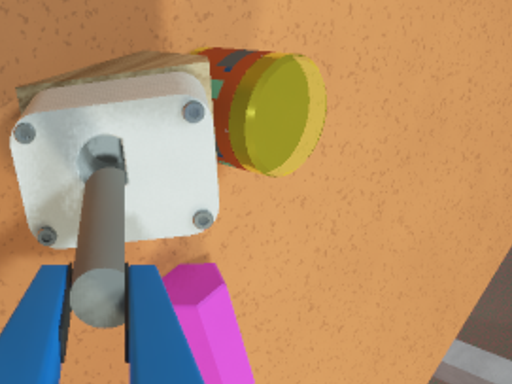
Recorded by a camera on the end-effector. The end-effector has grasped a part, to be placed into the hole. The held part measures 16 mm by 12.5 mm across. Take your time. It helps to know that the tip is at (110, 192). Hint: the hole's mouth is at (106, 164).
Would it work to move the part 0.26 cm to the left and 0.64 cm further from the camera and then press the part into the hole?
No. That move goes the wrong way. Tilt the part's back end 2.4° to the left, pivoting on its tip. Turn it 7.9° anticlockwise, as seen from its back end. Shift the part 0.26 cm to the left and 0.64 cm nearer to the camera. Then push it straight in.
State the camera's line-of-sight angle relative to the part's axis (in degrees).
22.3°
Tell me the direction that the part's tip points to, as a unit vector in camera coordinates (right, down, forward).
[0.00, -0.50, 0.87]
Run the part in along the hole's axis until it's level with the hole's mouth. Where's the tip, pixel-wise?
(111, 184)
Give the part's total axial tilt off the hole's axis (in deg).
2.4°
